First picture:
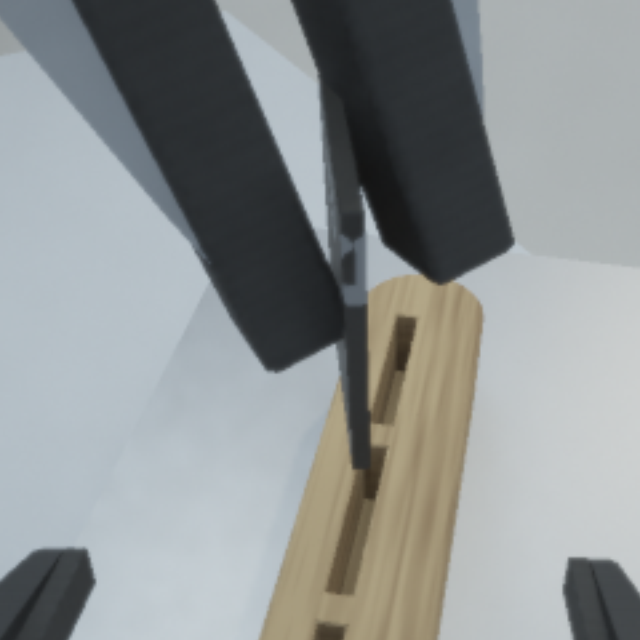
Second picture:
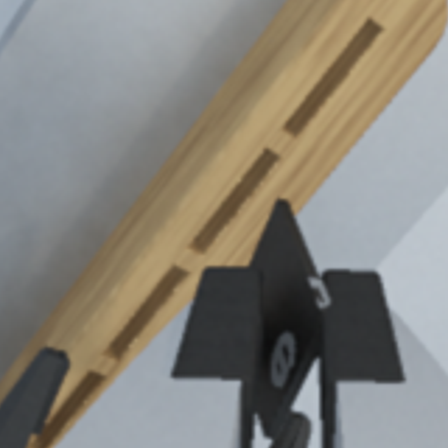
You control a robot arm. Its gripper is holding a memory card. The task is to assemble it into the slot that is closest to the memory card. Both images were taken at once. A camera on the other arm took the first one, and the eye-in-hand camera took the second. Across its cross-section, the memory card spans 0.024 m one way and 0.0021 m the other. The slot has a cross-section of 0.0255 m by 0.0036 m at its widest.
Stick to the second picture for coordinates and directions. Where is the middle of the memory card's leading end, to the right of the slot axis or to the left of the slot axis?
right

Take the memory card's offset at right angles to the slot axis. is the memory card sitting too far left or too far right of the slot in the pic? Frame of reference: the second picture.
too far right

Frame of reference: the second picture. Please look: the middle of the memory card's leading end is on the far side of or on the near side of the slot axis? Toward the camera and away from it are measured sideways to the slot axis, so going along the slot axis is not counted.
near side

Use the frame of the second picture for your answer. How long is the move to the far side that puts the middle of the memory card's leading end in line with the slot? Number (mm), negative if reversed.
1.8

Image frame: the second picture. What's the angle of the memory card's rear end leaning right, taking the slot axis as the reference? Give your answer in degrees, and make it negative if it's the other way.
-1

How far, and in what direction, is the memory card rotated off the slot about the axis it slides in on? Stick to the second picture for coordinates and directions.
17 degrees counterclockwise

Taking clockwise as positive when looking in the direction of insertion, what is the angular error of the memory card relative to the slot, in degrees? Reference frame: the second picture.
-17°

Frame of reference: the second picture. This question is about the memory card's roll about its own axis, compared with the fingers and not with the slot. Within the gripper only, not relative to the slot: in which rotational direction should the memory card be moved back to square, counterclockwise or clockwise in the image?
Counterclockwise

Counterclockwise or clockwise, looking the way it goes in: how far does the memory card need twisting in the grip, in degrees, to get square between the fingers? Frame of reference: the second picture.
counterclockwise, 20 degrees

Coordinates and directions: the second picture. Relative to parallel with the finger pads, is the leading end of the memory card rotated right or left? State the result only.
left
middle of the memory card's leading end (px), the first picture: (351, 393)
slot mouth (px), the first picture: (358, 513)
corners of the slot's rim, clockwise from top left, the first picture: (363, 443), (387, 446), (353, 595), (324, 591)
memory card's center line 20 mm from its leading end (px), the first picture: (344, 250)
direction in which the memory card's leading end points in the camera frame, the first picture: [-0.06, 0.64, 0.77]
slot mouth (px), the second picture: (233, 203)
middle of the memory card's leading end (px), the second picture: (257, 256)
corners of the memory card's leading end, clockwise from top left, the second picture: (276, 196), (288, 199), (239, 311), (228, 309)
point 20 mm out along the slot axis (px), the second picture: (253, 263)
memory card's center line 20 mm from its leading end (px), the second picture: (281, 329)
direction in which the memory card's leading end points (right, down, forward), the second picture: [-0.28, -0.59, 0.76]
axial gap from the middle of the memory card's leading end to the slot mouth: 20.7 mm
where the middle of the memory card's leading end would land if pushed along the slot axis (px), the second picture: (235, 194)
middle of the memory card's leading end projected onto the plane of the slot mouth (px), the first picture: (355, 502)

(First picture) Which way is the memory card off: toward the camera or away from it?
Away from the camera, 2.0 mm.
